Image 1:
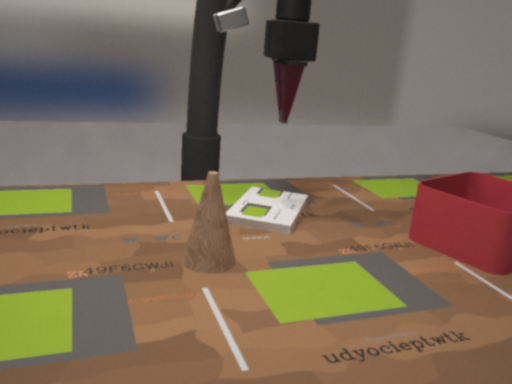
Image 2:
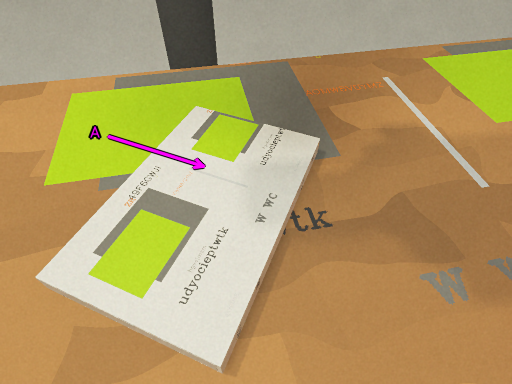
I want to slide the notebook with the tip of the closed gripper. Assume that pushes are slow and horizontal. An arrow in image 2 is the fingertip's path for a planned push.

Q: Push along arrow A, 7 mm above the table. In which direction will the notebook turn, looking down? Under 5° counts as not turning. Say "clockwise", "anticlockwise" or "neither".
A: clockwise
